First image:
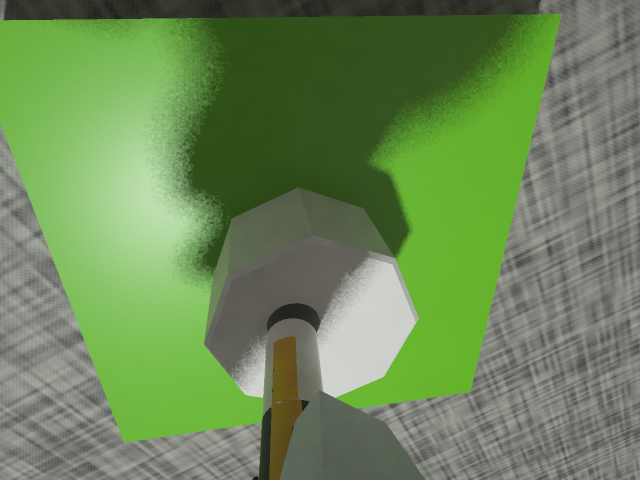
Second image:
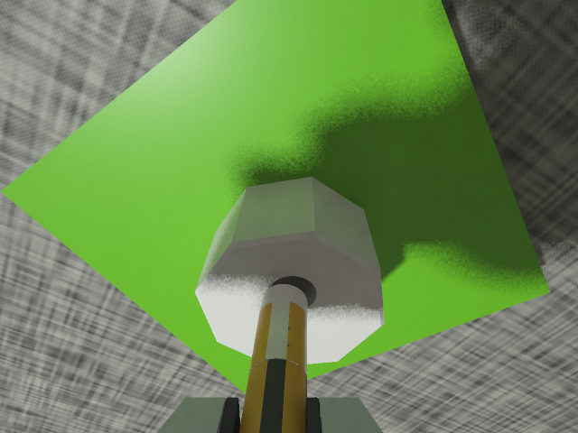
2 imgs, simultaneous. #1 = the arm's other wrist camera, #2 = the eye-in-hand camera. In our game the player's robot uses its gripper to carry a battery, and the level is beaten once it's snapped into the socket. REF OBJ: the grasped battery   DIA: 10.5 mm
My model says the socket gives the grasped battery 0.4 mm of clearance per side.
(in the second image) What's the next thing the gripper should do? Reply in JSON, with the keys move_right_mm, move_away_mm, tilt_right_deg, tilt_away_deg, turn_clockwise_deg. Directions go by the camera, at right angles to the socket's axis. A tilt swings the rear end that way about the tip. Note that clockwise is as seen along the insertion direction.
{"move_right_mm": 1.8, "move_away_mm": -0.5, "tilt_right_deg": 1, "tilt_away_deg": 5, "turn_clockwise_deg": 0}
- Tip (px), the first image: (291, 337)
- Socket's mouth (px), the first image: (293, 324)
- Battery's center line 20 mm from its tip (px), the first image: (294, 418)
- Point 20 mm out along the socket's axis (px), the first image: (305, 403)
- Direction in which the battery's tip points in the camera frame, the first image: [-0.08, -0.45, 0.89]
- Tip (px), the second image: (284, 301)
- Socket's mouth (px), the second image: (292, 294)
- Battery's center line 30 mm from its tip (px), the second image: (273, 430)
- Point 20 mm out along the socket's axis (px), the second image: (290, 371)
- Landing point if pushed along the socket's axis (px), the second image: (284, 295)
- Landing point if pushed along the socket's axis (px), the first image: (291, 331)

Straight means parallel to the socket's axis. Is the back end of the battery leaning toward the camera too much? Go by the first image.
Yes

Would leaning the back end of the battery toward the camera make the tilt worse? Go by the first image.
Yes

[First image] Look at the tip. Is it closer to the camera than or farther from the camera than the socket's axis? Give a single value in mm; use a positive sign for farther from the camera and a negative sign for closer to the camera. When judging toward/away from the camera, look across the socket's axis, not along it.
2

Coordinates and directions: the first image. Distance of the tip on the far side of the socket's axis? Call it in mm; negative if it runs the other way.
2
